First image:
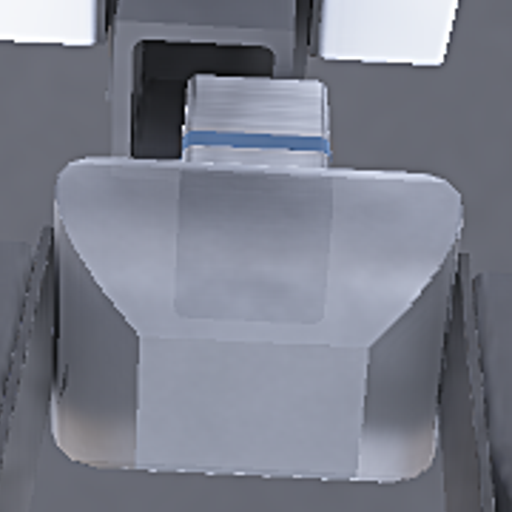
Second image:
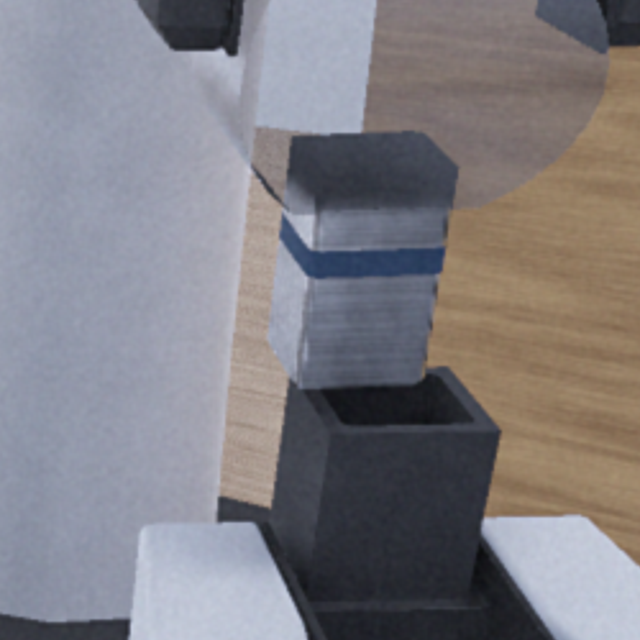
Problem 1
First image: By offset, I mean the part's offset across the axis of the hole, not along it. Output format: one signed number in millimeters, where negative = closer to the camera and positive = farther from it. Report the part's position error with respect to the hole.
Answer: 0.8
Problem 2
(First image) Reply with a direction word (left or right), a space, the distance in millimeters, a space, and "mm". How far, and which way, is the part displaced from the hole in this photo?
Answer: right 4.0 mm
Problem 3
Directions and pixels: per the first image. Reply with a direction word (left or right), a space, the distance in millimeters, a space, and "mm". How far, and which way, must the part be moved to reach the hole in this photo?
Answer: left 4.0 mm
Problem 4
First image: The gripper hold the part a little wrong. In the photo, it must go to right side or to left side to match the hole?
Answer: Left side
